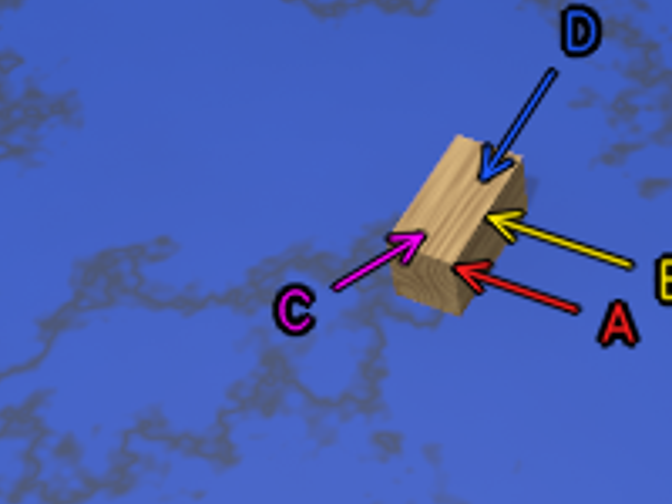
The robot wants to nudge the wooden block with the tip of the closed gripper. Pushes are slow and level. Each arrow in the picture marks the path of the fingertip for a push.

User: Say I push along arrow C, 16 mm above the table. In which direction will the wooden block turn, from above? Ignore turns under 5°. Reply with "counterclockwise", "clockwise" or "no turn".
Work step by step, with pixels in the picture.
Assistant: The push goes from (335, 287) to (420, 236).
In the picture, it goes mostly right.
The center of mass is at (458, 225). Projected to the push's height, it's at (457, 216).
The push's line passes through the center of mass.
Pushing right, through the center of mass, slides it with almost no turn.
Answer: no turn
